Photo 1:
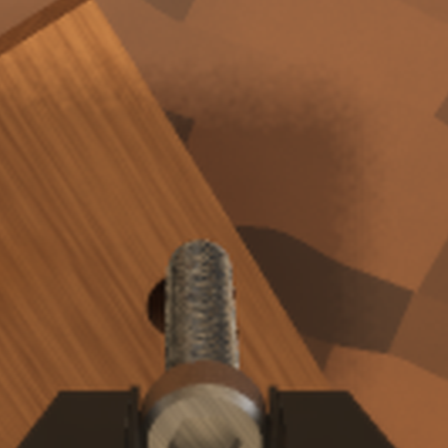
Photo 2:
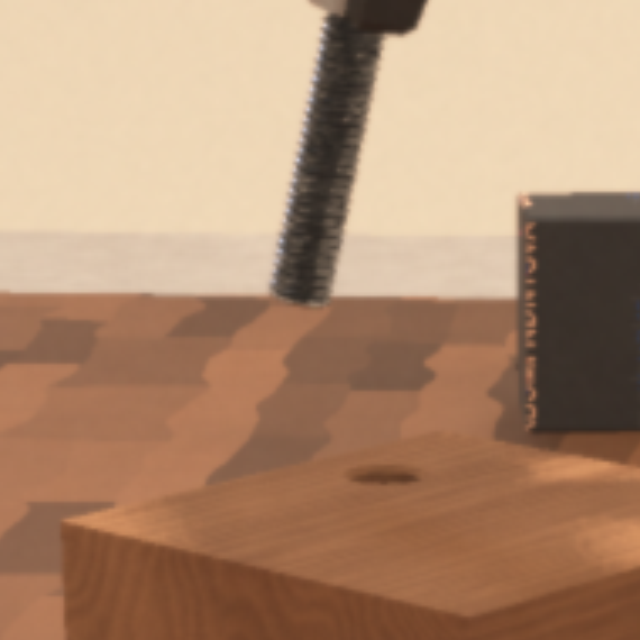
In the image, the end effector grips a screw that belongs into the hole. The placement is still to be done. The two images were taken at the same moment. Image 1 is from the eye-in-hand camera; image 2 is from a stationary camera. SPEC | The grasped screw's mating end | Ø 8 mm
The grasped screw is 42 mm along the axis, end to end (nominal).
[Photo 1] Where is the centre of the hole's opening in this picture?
[179, 307]
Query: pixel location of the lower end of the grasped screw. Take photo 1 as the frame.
[199, 268]
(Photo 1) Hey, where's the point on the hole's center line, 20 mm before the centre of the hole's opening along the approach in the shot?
[208, 348]
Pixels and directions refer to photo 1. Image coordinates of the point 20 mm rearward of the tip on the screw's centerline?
[201, 342]
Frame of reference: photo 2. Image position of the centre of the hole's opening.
[385, 474]
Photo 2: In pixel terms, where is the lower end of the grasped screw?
[298, 297]
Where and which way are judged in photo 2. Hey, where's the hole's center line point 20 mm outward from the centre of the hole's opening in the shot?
[383, 316]
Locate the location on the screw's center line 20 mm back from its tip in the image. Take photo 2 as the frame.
[331, 141]
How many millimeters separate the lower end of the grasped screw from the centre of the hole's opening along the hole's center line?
23 mm
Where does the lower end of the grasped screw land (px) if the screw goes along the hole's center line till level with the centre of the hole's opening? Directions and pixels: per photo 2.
[302, 483]
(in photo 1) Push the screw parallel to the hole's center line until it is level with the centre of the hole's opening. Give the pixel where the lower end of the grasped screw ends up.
[166, 229]
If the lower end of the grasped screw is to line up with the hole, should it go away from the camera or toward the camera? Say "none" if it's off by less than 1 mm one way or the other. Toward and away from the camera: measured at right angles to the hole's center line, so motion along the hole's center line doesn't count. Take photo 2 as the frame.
away
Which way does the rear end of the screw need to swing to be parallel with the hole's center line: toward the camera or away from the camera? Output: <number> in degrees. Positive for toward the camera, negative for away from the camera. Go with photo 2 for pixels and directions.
-7
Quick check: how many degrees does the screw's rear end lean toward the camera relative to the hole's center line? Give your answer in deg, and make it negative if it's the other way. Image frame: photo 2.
7
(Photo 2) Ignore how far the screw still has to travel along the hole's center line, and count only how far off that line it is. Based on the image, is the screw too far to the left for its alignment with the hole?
Yes
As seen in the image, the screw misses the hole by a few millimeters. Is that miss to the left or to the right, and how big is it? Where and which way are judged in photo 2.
To the left, 10 mm
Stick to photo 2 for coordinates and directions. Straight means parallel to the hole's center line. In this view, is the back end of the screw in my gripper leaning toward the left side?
No
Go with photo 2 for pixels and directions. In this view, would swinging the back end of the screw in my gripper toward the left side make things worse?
No
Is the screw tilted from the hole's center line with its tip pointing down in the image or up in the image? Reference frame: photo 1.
up
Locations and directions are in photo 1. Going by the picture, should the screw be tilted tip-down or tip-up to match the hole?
tip-down
